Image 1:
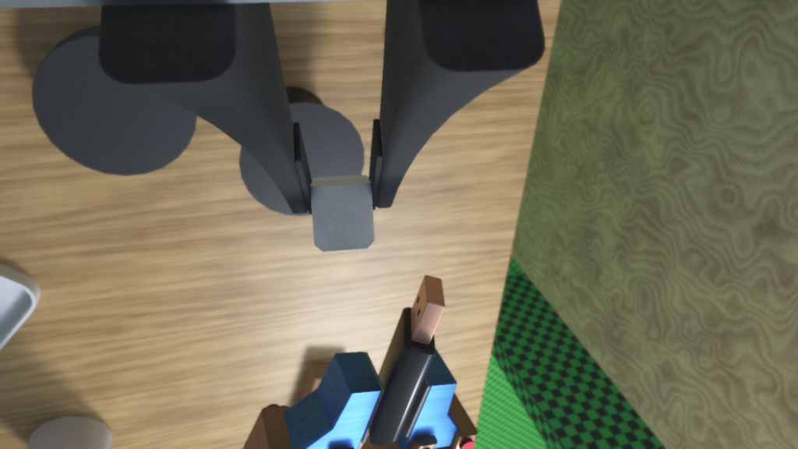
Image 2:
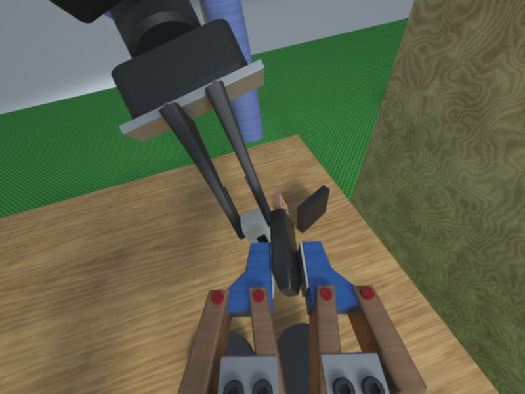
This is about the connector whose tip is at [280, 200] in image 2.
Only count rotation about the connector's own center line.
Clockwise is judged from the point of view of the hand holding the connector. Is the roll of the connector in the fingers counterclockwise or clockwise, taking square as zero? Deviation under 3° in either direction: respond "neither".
counterclockwise

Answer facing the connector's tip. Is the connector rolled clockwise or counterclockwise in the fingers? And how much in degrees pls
clockwise, 23°

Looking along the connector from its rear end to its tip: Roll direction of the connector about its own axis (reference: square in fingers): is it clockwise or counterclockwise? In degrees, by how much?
counterclockwise, 23°
